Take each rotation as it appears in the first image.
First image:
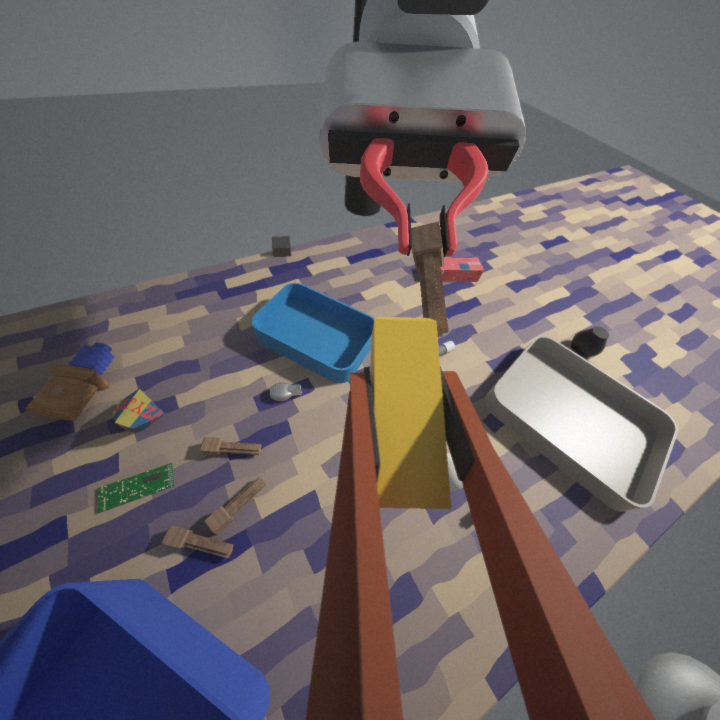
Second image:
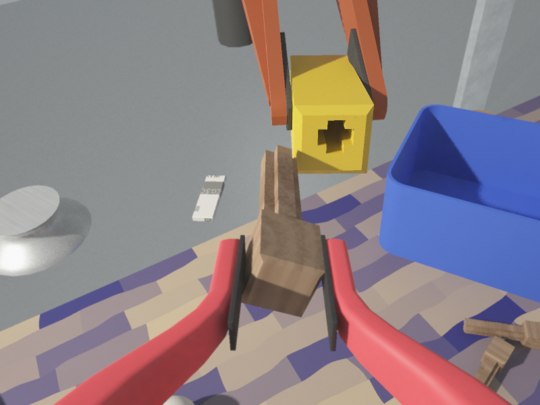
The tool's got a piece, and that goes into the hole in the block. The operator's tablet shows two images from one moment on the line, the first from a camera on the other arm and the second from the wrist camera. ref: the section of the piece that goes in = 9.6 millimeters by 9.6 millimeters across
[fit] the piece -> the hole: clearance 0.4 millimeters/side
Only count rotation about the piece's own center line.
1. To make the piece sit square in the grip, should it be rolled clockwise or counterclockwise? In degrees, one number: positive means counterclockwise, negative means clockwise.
-20

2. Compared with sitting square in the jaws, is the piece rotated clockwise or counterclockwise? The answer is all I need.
counterclockwise
